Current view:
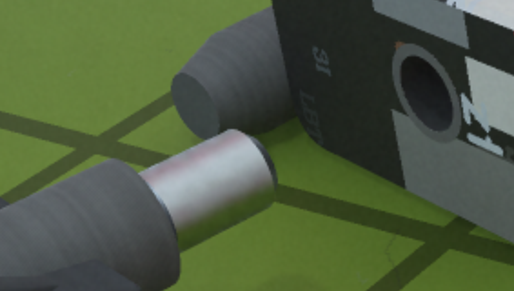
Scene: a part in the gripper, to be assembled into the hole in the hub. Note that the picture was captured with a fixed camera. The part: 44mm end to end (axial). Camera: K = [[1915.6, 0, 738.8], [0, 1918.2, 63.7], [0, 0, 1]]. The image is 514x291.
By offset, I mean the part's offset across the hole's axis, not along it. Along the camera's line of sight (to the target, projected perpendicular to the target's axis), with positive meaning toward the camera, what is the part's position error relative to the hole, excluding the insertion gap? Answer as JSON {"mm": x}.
{"mm": 1}
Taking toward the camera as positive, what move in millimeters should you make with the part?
-1 mm
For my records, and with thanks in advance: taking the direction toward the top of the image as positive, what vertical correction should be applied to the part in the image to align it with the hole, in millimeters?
-1 mm
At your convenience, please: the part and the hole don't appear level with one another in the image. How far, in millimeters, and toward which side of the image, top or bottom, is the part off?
Toward the top, 1 mm
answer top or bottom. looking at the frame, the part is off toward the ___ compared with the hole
top
